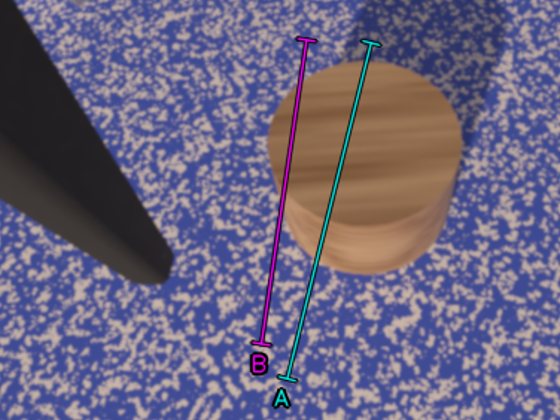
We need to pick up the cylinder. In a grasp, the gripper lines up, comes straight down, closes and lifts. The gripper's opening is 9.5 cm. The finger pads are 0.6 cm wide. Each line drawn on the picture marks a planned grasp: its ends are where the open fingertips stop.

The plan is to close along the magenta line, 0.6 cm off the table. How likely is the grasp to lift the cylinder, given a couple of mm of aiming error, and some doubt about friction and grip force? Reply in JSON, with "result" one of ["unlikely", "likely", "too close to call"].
{"result": "unlikely"}
